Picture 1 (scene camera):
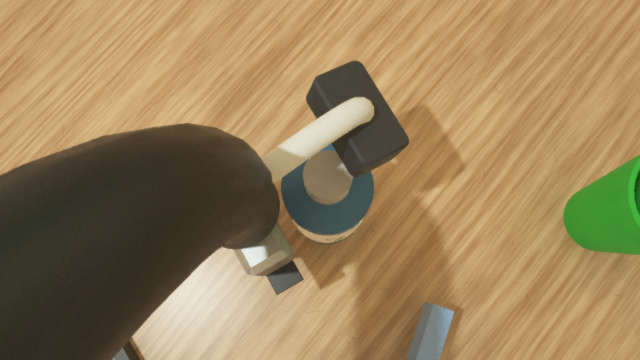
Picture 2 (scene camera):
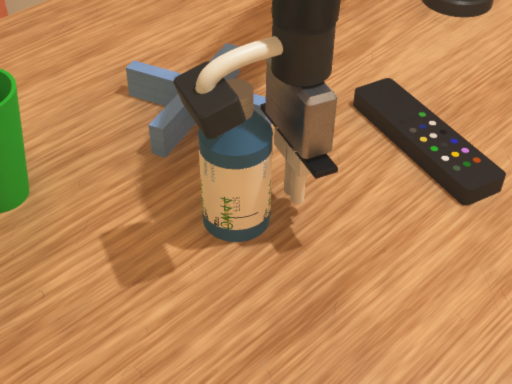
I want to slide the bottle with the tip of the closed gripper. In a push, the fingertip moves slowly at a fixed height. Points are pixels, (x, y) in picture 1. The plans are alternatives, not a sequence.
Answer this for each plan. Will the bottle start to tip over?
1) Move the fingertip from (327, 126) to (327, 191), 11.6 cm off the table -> Yes.
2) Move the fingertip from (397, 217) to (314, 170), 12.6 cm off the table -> Yes.
